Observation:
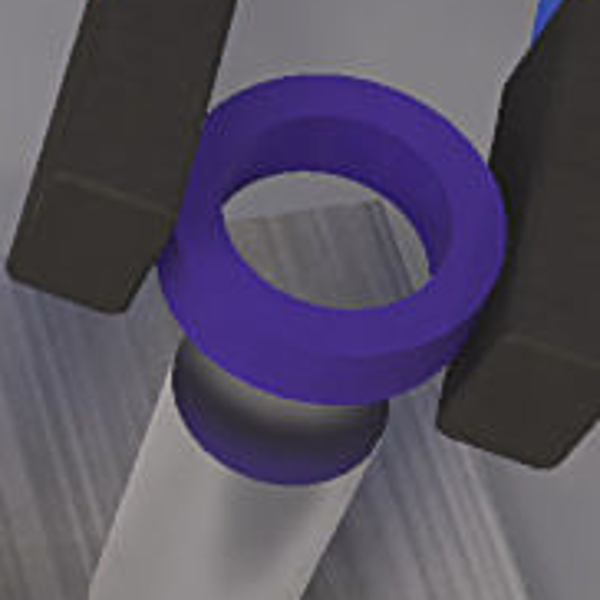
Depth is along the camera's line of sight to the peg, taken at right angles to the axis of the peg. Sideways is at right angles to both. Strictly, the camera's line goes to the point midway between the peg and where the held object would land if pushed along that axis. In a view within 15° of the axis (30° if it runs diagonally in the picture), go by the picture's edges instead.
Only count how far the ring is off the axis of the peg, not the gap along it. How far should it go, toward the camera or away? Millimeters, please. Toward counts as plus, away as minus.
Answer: +9 mm

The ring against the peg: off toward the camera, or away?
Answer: away
